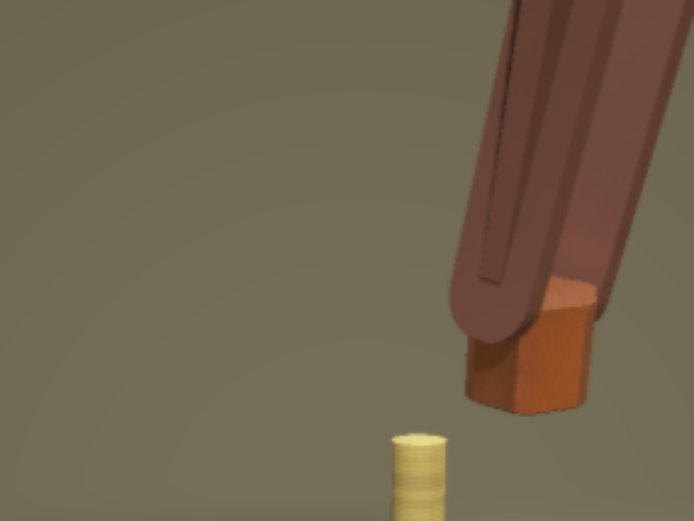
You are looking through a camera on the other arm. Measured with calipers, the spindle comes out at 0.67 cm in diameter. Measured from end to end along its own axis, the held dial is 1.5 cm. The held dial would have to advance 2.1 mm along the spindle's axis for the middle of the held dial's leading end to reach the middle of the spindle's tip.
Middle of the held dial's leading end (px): (525, 391)
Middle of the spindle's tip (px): (419, 439)
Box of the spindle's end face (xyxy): [392, 434, 446, 445]
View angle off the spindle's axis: 79.1 degrees
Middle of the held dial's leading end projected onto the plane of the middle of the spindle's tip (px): (525, 406)
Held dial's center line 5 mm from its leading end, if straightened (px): (527, 357)

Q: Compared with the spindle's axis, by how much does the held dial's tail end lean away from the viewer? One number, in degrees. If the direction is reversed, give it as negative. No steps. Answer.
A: -12.7

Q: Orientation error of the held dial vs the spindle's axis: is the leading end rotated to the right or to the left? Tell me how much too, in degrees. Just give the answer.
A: Left, 1.1 degrees

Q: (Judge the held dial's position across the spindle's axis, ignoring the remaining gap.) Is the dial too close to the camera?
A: No.
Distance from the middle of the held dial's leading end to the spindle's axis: 31.1 mm
